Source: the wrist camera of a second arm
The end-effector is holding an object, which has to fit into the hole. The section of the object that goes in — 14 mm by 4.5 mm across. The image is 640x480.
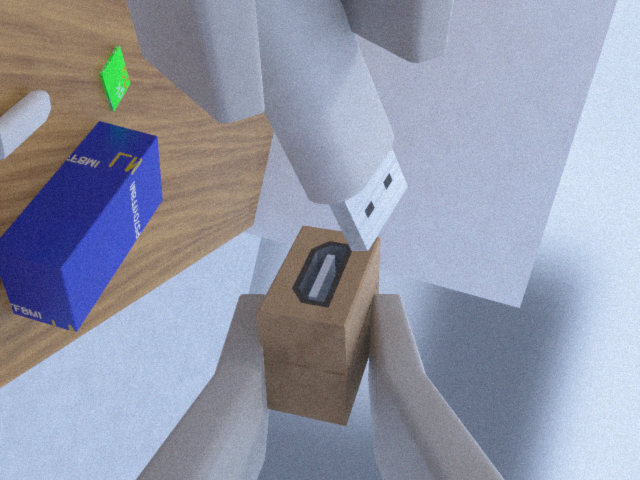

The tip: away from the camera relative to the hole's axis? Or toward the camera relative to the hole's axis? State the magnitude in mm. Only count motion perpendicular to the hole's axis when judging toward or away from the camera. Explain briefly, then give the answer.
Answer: Tip at (375, 218), hole at (322, 271)
Gap along the axis ≈ 16.6 mm
Pushed straight in, it lands at (373, 305)
Its miss has a component of 33.9 px toward the camera
Scale that way ≈ 4.09 px/mm
Offset = 33.9 / 4.09 = 8.3 mm
Answer: toward, 8.3 mm
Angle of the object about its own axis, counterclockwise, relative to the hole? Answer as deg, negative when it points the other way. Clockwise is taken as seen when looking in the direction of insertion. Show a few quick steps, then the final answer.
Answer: Across its tip, its midline runs from (362, 218) to (389, 218)
Matched to the hole, that would run from (361, 221) to (390, 216)
So it's rolled about 13° clockwise
Answer: -13
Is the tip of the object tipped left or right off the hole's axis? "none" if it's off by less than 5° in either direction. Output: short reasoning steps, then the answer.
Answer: Tip at (375, 218)
30 mm back along its center line: (289, 27)
If it were straight, that would be at (380, 9)
The difference has a component of 91.8 px left
At about 8.47 px/mm, that's 91.8 / 8.47 = 10.8 mm
Its tail end leans asin(10.8 / 30) = 21° that way, so its tip points right
Answer: right
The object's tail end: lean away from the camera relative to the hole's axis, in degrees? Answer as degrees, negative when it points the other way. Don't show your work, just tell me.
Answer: 1
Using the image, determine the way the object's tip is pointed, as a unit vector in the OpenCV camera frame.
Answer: [0.39, 0.75, 0.54]
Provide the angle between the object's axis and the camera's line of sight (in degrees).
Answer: 57°
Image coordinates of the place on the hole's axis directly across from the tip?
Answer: (319, 187)
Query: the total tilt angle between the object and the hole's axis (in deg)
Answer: 21°
